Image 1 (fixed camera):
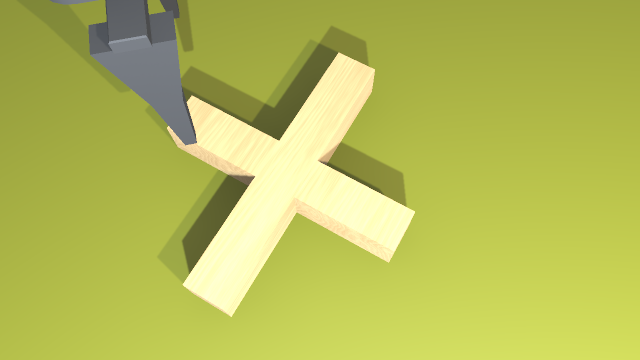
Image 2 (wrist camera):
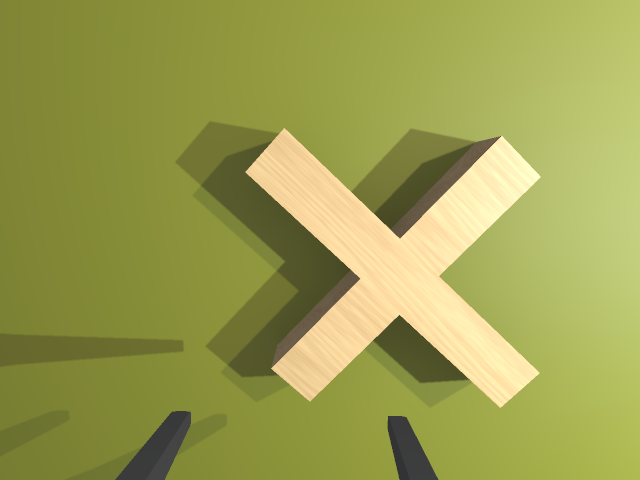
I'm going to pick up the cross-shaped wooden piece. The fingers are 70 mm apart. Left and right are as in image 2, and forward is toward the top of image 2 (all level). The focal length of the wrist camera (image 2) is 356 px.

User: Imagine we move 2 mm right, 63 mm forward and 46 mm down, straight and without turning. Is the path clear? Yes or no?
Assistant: No

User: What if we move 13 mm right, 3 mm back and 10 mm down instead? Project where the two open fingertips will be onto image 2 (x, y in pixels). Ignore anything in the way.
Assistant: (233, 407) and (416, 411)

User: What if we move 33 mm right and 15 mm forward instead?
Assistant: (283, 377) and (484, 382)

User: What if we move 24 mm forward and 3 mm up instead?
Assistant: (183, 359) and (391, 364)
